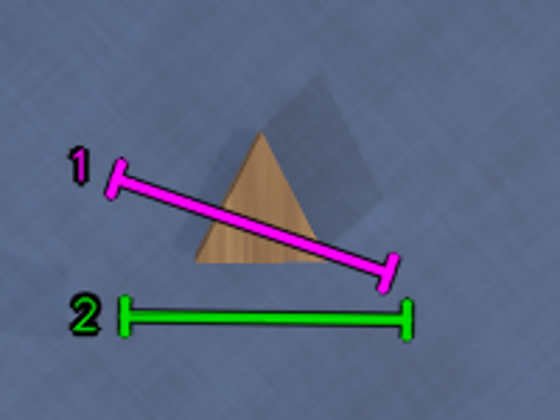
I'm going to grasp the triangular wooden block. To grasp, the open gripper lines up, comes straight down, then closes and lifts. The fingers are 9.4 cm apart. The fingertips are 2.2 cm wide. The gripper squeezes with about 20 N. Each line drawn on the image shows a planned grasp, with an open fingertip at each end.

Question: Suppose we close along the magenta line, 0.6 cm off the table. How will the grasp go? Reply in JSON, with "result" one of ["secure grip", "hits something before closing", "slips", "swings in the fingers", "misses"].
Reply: {"result": "secure grip"}
